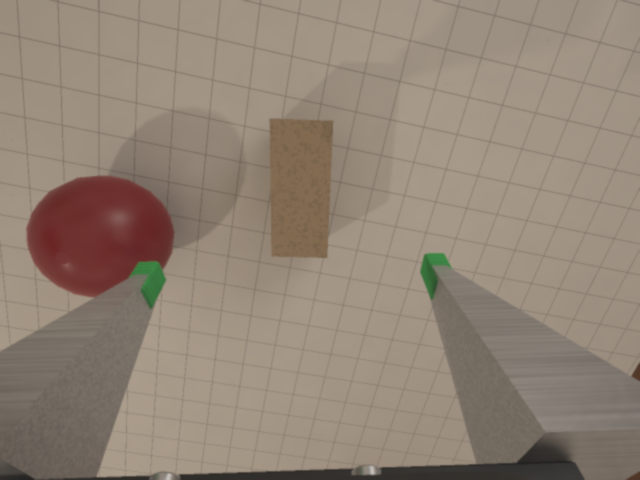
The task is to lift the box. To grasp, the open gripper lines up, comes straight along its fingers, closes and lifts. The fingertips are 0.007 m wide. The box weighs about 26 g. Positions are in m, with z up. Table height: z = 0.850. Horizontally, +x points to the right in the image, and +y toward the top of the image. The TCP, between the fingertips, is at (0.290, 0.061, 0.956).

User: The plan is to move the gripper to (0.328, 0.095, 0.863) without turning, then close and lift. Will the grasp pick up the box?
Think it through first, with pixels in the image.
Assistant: Open fingertips: (282, 162) and (439, 158)
Their height above the table: 0.013 m
Way in: a finger hits the box at (270, 193).
Answer: No
